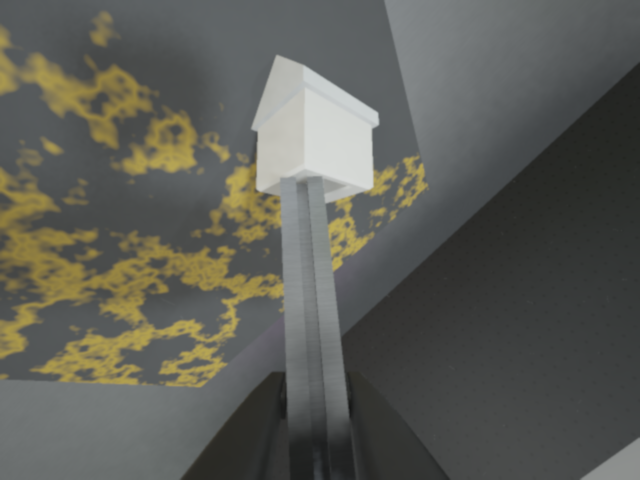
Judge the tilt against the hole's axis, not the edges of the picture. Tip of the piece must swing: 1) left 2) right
2

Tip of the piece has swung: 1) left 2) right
1

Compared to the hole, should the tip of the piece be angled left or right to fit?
Right.

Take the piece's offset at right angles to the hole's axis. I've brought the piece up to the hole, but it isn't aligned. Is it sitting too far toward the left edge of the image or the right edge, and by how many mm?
The left edge, 11 mm

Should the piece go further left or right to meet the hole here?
right

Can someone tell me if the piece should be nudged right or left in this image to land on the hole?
It should be nudged right.

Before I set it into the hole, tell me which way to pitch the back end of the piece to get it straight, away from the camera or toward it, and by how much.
Away from the camera by 15.5°

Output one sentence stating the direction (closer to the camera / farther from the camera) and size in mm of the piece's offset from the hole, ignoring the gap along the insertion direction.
The piece is 9 mm closer to the camera.

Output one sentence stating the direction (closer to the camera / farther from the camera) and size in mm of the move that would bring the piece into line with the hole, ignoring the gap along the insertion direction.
Move it 9 mm farther from the camera.
